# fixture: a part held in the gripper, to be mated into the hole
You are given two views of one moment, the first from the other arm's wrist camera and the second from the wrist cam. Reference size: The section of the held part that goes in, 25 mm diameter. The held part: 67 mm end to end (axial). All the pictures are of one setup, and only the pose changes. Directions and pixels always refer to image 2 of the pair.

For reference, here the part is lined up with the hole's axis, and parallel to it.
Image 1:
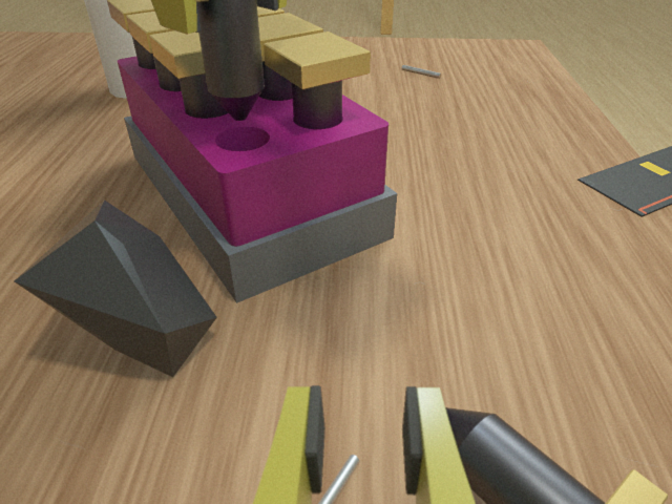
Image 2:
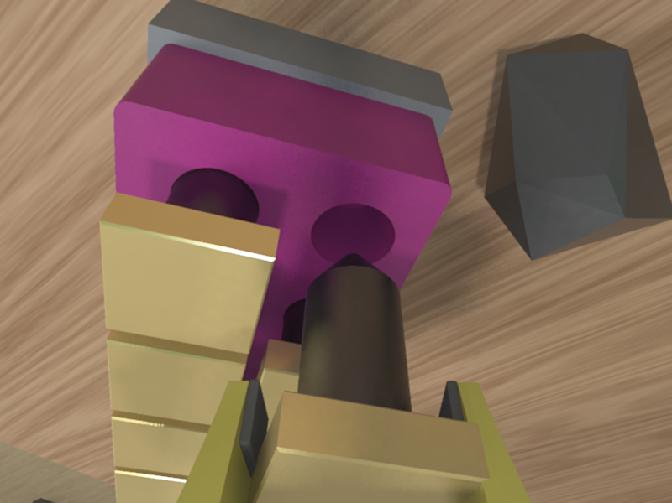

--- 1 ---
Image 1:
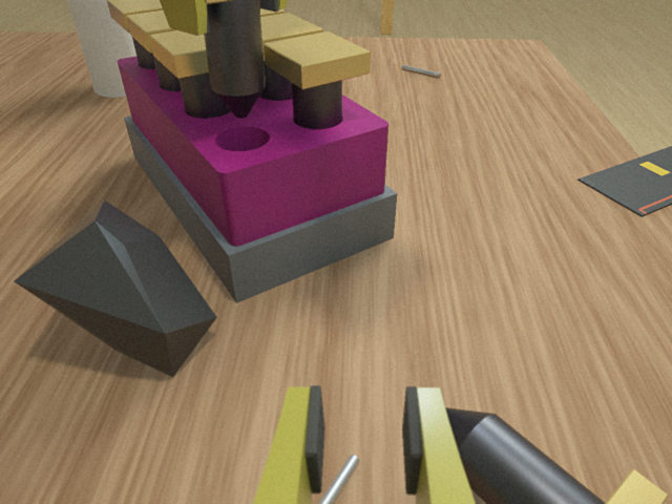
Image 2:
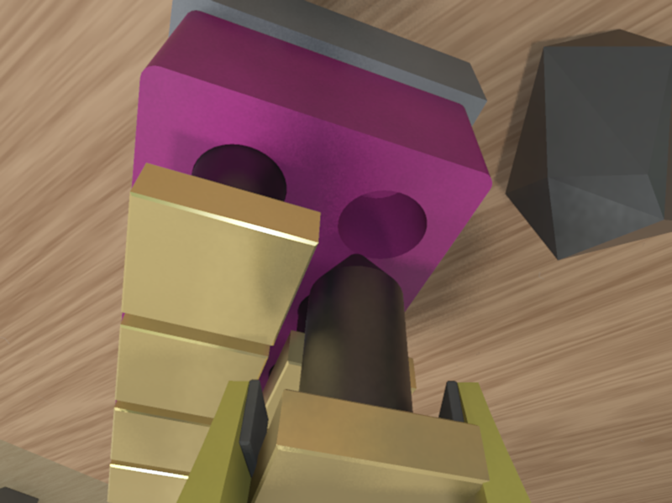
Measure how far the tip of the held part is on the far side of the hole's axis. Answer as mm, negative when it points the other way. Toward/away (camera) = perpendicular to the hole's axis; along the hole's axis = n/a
6.6
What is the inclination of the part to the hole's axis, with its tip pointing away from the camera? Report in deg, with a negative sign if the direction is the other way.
1
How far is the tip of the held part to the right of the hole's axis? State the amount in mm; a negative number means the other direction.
-7.8
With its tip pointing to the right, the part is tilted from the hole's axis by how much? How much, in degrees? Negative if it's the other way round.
1
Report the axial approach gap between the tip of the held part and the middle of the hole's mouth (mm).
6.9

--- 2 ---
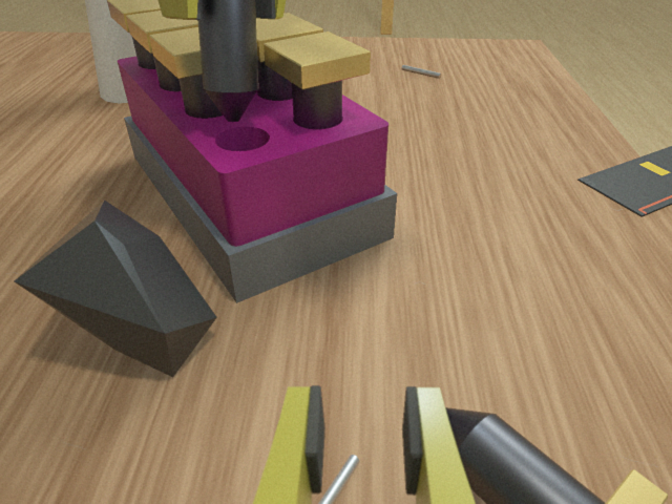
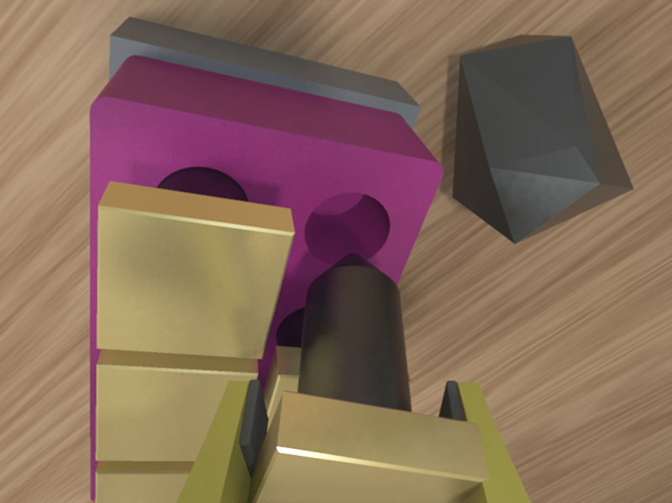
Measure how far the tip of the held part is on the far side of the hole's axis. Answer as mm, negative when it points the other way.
5.1
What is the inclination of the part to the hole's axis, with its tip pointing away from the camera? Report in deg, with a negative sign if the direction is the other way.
-4
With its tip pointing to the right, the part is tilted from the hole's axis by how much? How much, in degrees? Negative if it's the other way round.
12
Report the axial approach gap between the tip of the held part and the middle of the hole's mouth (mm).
7.5

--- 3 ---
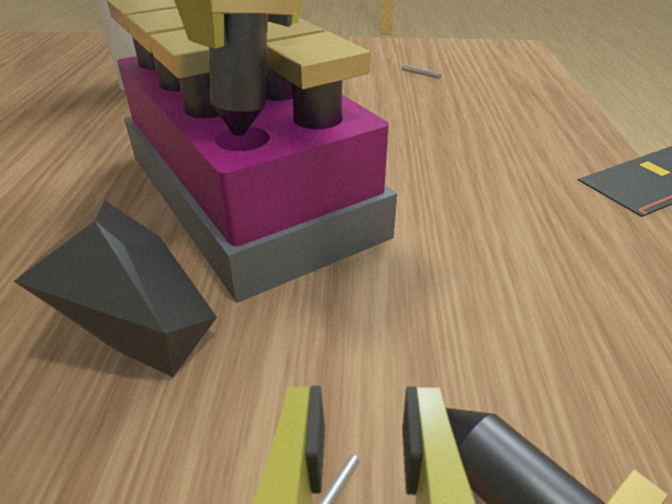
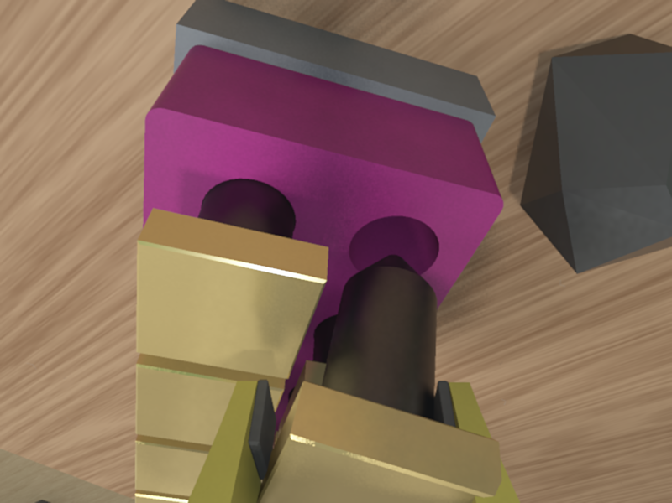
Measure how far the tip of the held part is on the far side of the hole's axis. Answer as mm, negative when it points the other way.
2.7
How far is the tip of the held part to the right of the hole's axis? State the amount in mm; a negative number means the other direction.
-0.3
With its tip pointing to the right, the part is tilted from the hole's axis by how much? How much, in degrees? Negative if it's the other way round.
9
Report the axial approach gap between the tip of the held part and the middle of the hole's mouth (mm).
1.6

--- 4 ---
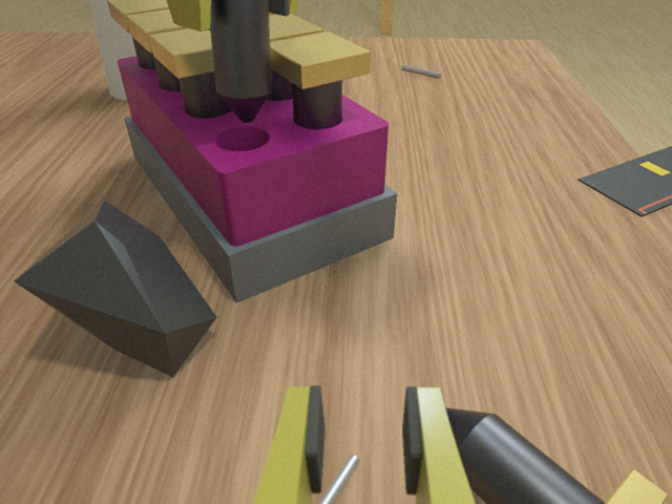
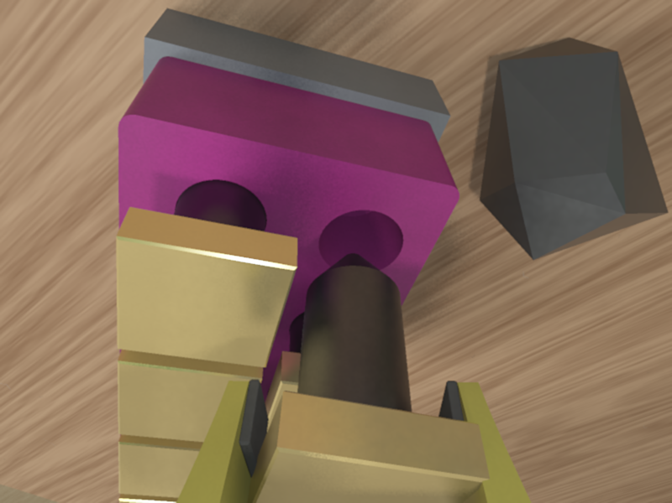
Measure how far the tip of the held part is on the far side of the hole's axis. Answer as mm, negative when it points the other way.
-1.3
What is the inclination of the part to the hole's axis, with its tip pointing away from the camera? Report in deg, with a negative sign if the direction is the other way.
-1
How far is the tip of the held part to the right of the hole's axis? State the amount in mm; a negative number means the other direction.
-2.9
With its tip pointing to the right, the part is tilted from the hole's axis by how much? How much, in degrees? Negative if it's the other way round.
4
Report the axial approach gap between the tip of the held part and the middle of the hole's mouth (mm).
8.3
